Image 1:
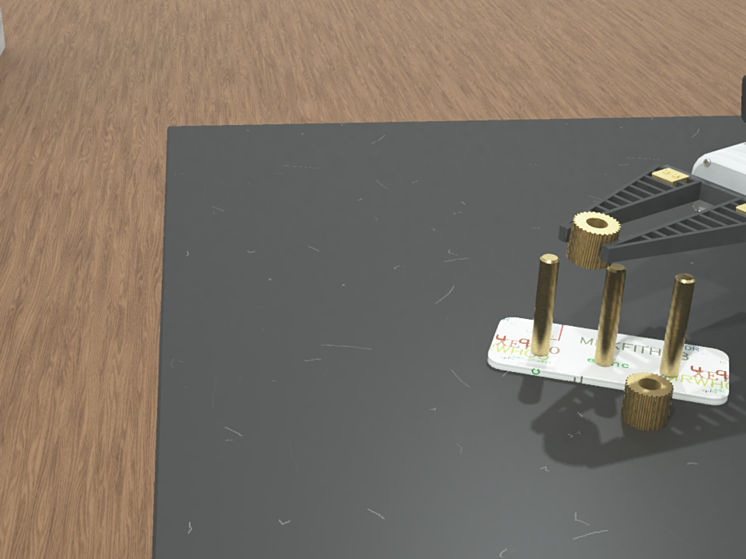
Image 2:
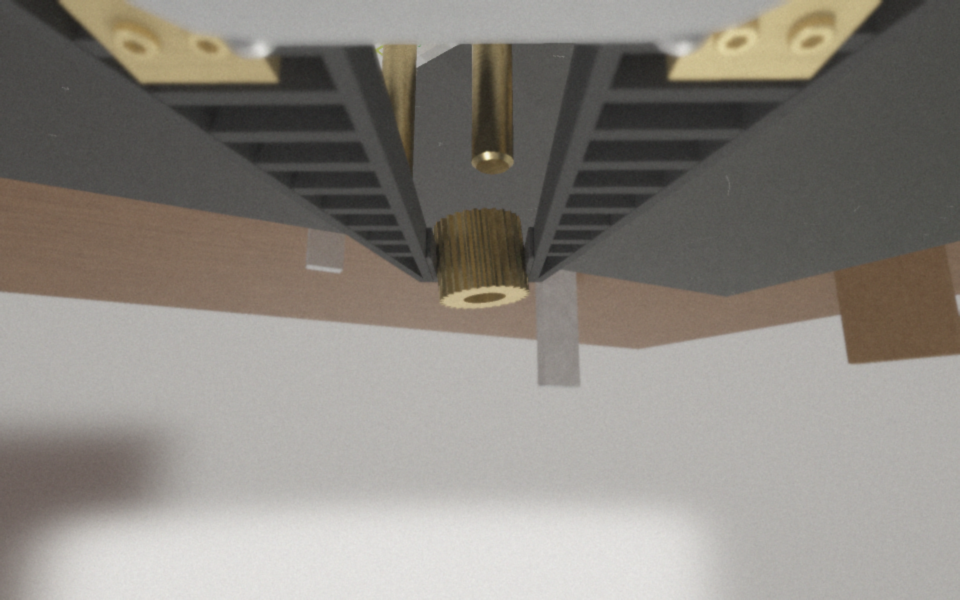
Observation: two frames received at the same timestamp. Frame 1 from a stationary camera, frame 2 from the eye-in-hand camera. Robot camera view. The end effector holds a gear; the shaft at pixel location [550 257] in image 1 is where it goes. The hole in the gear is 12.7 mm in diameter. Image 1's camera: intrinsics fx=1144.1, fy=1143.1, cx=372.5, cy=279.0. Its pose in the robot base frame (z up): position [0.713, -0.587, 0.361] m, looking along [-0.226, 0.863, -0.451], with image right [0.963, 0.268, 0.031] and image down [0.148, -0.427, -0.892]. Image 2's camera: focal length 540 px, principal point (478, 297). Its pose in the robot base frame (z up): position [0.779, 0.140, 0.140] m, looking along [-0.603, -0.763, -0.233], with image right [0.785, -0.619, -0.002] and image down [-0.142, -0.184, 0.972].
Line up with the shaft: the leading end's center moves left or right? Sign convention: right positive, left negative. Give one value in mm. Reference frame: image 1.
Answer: -22
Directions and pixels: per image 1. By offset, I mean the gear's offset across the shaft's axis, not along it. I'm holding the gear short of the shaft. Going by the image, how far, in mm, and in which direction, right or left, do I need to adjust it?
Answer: 22 mm, left
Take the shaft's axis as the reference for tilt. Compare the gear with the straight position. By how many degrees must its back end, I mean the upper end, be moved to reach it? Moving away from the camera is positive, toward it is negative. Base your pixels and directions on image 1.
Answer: +4°
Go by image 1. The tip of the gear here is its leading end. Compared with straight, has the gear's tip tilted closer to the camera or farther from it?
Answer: Farther from the camera.
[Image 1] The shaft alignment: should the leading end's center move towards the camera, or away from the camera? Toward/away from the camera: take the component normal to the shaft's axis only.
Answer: away
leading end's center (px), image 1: (589, 258)
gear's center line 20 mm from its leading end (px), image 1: (596, 227)
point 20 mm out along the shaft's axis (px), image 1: (553, 226)
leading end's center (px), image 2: (477, 225)
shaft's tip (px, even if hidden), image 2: (393, 202)
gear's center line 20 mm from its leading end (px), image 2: (483, 288)
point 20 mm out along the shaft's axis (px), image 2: (391, 262)
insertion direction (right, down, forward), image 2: [0.00, -0.97, 0.23]
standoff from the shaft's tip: 9 mm
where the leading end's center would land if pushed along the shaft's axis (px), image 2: (477, 197)
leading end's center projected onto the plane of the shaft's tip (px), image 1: (587, 272)
